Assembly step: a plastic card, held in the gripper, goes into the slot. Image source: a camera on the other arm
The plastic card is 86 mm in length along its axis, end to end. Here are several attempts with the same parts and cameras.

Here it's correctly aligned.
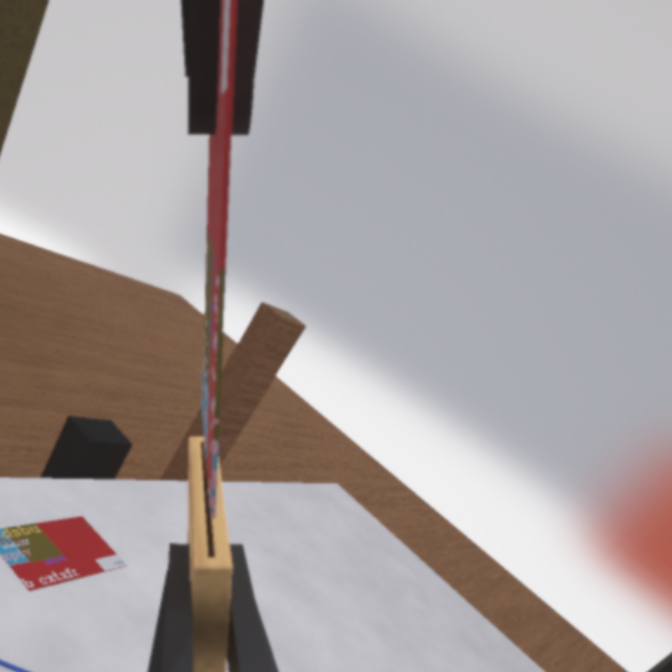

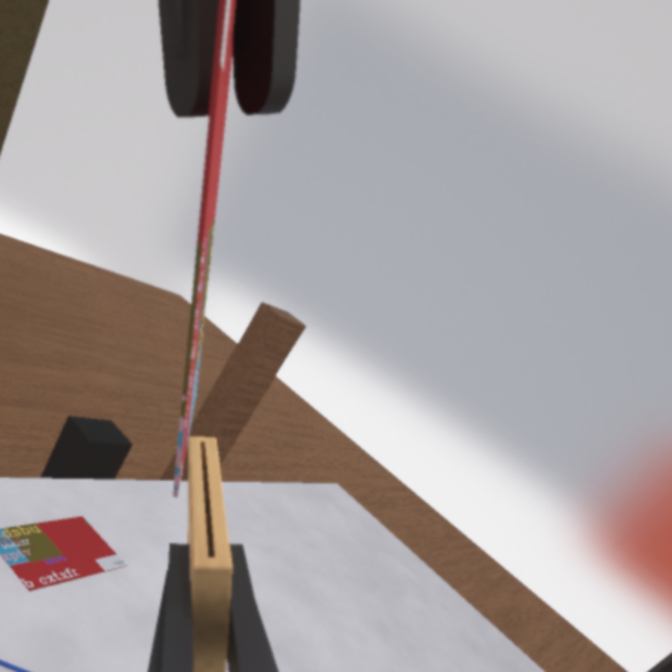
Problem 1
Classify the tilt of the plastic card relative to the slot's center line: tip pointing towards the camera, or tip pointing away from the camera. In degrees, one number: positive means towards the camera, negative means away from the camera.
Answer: 0
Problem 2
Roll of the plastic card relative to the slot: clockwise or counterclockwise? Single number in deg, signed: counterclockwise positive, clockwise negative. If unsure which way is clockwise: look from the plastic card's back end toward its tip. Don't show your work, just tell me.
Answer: -5
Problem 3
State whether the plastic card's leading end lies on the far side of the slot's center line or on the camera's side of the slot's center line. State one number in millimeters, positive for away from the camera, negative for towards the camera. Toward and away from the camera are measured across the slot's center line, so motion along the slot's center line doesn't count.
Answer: 1.8
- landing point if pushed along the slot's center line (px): (185, 485)
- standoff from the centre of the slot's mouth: 11.2 mm
